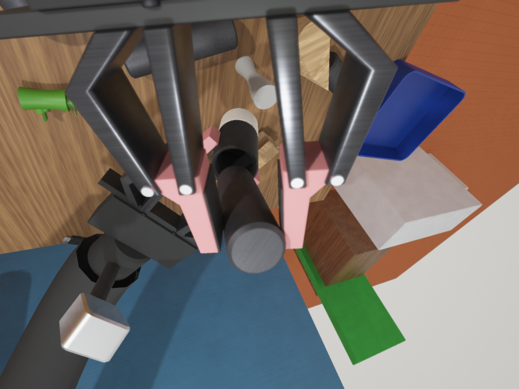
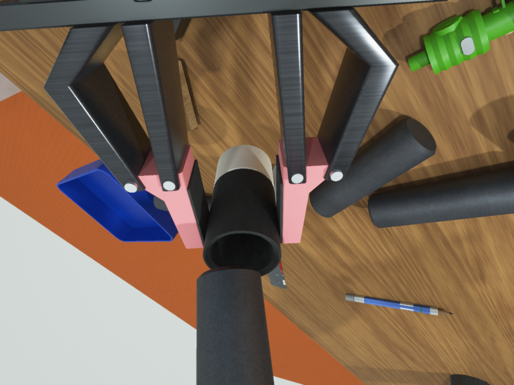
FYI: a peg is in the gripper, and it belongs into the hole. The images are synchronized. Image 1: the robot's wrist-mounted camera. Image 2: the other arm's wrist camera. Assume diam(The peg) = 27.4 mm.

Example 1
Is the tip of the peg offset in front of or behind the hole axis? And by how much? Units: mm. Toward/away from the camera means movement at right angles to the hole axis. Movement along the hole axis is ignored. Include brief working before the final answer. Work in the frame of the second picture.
The second picture: leading end at (228, 274), hole at (242, 257)
The first picture: leading end at (235, 182), hole at (234, 167)
Let g be the gap along the axis, d the offset away from the second picture's camera, and s the offset to the right in the second picture
s ≈ -5.7 mm
In the second picture it looks 6.9 mm out along the axis: 0.8 g + 0.6 d + 0.02 s = 6.9
In the first picture it looks 11.2 mm out along the axis: 0.54 g - 0.57 d - 0.61 s = 11.2
Solving: g = 11.1 mm, d = -3.1 mm
Final answer: in front, 3.1 mm
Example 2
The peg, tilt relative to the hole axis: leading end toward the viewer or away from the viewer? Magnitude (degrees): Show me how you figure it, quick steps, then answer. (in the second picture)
If it were straight, the peg would be seen about 57° from end-on
It's seen about 74° from end-on
Its rear end leans 74 - 57 = 17° away from the viewer, so its leading end points toward the viewer
Final answer: toward, 17 degrees
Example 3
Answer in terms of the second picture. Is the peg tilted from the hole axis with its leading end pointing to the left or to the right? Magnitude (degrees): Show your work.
Leading end at (228, 274)
30 mm back along its center line: (233, 354)
If it were straight, that would be at (223, 349)
The difference has a component of 10.3 px to the right
At about 2.78 px/mm, that's 10.3 / 2.78 = 3.7 mm
Its rear end leans asin(3.7 / 30) = 7° that way, so its leading end points to the left
Final answer: left, 7 degrees
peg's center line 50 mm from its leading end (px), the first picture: (244, 210)
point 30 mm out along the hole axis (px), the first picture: (231, 190)
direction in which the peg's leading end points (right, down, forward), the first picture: [-0.19, -0.37, 0.91]
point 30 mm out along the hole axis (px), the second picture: (240, 321)
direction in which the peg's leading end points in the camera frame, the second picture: [-0.12, -0.84, 0.53]
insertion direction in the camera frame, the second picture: [-0.02, -0.64, 0.77]
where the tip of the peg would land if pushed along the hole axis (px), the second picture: (230, 253)
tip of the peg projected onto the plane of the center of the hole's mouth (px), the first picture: (236, 174)
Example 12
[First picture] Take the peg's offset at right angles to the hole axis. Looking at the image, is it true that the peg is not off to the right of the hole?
No
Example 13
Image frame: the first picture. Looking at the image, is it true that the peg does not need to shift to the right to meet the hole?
Yes
